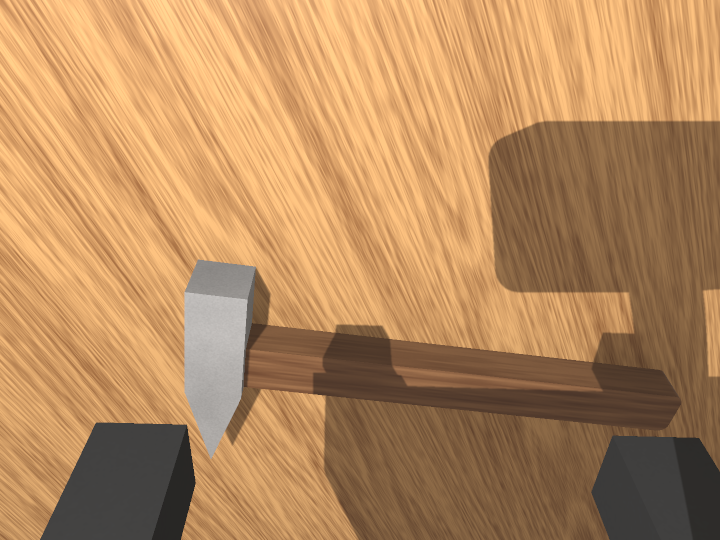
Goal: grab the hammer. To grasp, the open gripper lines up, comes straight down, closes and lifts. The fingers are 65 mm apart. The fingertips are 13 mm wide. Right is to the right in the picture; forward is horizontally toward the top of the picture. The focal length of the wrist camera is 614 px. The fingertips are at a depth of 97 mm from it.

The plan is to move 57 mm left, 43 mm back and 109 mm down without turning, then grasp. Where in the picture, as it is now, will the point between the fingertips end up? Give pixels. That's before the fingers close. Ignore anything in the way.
[211, 295]

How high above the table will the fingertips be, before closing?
13 mm

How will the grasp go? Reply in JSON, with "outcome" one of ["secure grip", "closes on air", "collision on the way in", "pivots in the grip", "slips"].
{"outcome": "secure grip"}
